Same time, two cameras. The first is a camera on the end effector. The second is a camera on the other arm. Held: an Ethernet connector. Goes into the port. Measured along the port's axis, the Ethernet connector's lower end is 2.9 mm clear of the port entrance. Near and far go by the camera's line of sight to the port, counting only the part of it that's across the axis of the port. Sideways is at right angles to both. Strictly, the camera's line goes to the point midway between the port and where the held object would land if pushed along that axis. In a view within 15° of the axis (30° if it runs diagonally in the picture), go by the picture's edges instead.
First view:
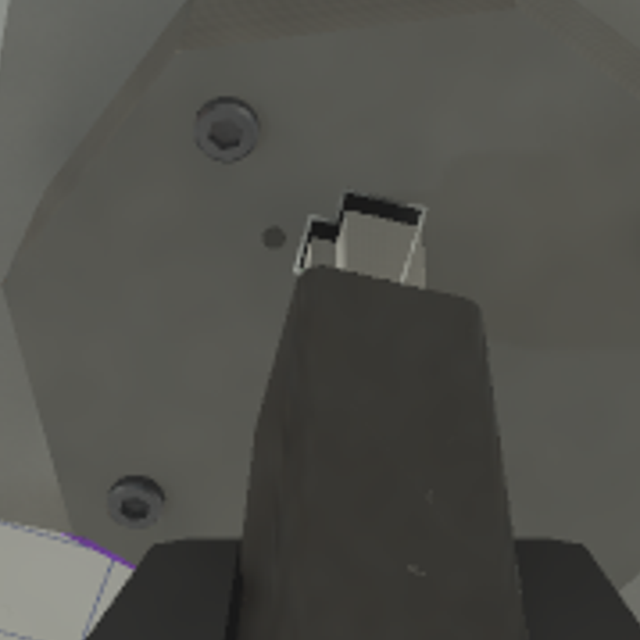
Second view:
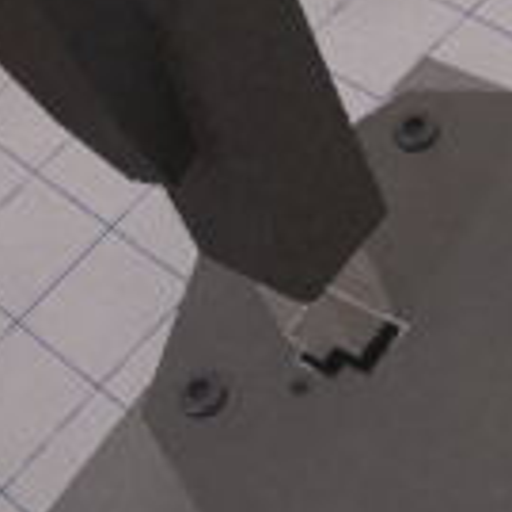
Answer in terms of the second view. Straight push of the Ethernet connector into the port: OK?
Yes. It's lined up and straight, so push it straight in.
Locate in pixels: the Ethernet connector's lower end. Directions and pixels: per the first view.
(366, 274)
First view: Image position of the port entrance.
(366, 258)
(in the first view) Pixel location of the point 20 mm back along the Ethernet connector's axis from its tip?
(366, 410)
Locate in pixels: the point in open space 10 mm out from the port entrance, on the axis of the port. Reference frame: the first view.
(367, 319)
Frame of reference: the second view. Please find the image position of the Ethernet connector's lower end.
(336, 315)
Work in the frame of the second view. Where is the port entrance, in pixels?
(345, 330)
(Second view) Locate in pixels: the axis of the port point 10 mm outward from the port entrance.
(317, 276)
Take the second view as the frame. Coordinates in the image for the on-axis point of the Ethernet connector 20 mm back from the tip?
(277, 199)
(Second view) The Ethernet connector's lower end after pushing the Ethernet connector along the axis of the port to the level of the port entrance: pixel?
(344, 330)
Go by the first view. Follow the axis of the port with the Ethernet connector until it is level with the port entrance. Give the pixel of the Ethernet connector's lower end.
(366, 258)
